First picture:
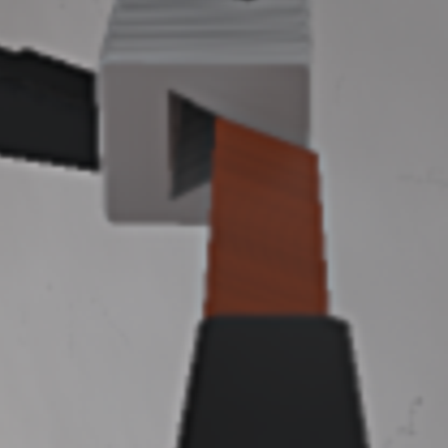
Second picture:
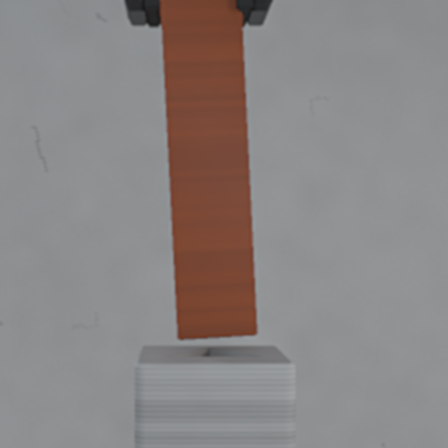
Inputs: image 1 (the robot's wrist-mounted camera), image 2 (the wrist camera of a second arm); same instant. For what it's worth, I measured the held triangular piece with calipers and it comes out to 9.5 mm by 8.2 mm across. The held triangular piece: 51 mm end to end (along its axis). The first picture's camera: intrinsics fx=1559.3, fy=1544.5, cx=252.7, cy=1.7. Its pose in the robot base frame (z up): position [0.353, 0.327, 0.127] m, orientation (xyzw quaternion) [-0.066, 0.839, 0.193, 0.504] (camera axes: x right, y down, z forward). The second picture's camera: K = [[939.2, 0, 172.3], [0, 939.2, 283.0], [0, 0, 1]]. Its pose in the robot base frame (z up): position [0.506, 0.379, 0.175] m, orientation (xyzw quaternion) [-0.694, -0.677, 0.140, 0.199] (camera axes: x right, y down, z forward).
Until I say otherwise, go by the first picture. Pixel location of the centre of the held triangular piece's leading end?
(255,159)

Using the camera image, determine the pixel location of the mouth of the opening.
(206,146)

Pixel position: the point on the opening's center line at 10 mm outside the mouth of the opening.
(200,204)

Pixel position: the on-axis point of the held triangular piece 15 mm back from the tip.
(254,243)

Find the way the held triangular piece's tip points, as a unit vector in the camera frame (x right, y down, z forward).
[0.01, -0.35, 0.94]

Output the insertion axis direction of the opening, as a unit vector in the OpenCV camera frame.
[0.02, -0.39, 0.92]

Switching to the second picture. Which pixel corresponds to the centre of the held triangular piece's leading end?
(213,336)

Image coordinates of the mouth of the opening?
(211,353)

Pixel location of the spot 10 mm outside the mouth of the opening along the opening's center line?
(212,266)

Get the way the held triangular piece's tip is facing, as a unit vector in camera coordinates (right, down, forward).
[0.05, 1.00, 0.03]

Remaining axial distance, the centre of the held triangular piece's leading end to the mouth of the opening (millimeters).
2 mm

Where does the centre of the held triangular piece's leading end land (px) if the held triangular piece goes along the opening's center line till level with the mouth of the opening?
(213,349)

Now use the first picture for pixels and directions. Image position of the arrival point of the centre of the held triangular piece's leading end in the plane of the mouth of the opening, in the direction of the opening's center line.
(255,150)

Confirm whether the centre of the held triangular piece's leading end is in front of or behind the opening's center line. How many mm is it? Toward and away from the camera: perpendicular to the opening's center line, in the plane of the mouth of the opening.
0 mm

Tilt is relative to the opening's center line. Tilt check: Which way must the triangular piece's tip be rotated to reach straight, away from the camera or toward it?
The tip must be rotated 3° toward the camera.

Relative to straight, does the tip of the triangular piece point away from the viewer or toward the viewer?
away

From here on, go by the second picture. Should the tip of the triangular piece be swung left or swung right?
It should be swung left.

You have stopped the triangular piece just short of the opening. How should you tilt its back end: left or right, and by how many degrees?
Right, 3°

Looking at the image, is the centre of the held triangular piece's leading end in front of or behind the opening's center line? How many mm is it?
Behind, 4 mm

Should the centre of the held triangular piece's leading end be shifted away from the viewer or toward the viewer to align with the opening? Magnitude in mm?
Toward, 4 mm
